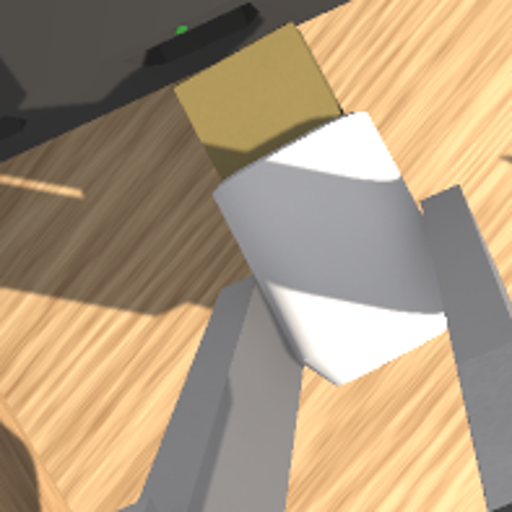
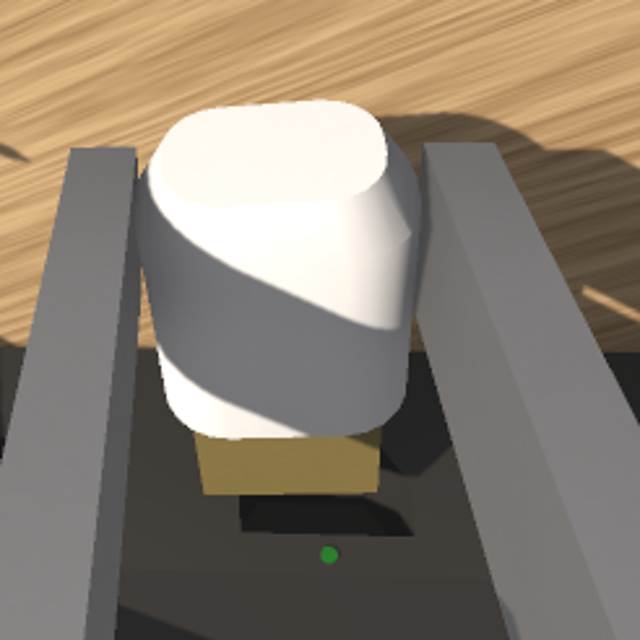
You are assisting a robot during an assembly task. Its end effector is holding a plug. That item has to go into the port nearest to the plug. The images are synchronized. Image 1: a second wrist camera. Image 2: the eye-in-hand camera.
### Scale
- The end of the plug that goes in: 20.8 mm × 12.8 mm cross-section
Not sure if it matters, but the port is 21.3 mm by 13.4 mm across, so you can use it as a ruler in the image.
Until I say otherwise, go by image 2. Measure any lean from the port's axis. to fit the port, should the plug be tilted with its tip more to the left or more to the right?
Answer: left
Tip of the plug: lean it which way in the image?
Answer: Left
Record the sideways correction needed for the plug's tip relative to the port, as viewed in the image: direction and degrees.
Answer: Left, 4°
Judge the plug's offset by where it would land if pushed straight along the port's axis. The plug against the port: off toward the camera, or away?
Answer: away
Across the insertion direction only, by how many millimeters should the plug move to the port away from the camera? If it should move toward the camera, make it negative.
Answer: -1.1 mm
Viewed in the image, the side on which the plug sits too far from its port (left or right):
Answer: Left
